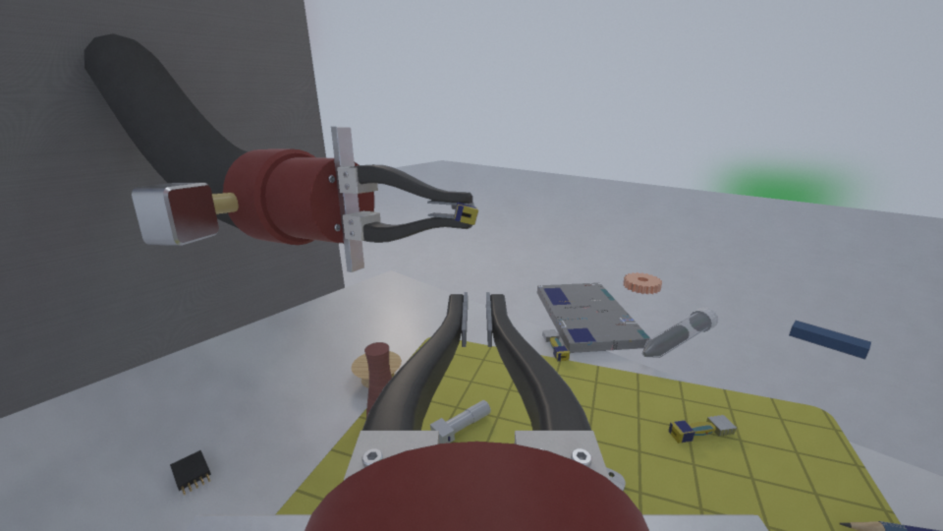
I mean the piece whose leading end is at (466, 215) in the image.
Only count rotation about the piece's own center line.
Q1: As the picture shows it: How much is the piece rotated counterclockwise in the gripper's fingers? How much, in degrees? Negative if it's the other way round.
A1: -16
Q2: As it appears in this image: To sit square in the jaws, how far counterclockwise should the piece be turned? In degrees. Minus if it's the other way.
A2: 16
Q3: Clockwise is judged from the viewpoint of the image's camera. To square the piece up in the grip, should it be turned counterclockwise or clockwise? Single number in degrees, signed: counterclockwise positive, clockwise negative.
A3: 16
